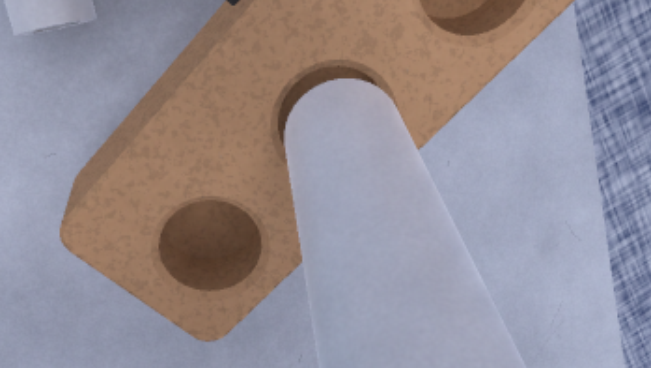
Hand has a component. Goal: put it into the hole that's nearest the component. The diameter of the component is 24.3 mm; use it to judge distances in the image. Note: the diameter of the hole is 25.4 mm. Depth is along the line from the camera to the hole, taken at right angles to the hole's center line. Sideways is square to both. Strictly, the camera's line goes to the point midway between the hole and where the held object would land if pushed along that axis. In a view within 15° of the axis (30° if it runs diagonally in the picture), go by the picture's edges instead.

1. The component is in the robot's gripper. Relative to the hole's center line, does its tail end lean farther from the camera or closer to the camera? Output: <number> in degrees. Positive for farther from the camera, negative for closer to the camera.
1

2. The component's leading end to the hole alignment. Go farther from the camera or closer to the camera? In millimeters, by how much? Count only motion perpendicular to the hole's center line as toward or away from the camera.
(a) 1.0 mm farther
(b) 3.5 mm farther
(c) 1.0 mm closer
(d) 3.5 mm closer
b

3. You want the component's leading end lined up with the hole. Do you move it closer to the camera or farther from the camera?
farther

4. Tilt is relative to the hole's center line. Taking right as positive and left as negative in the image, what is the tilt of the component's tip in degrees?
3°

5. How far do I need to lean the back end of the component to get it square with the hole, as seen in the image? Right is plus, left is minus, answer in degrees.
3°

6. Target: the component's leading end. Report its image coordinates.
[342, 135]

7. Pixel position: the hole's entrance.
[334, 124]

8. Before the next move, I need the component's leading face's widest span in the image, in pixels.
119

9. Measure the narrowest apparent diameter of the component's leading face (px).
108

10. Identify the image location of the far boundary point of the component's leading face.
[365, 183]

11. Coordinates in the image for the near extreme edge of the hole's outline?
[311, 75]

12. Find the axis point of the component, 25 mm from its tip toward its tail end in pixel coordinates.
[359, 189]

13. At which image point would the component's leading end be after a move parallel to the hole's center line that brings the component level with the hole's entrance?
[330, 109]
